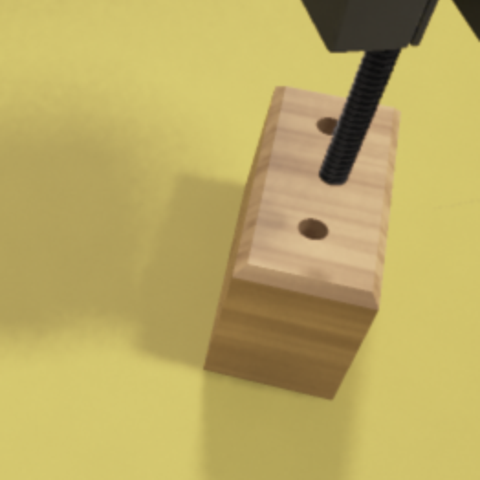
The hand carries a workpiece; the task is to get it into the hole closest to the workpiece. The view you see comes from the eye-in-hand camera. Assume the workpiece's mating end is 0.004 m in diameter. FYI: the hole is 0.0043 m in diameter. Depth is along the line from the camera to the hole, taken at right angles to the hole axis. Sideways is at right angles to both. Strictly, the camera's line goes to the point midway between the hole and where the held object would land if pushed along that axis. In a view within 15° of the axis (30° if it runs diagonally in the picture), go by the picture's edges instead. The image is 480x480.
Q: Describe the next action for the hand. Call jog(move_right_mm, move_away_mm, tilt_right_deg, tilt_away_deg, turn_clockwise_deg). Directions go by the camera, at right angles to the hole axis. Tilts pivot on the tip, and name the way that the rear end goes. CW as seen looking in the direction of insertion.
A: jog(0.1, 0.0, 0, 0, 0)
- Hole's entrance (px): [313, 229]
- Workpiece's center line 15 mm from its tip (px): [372, 77]
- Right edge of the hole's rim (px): [328, 233]
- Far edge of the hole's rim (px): [317, 219]
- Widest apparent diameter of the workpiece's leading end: 30 px
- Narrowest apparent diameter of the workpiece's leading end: 19 px
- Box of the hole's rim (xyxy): [297, 218, 328, 240]
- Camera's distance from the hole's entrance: 14.9 cm
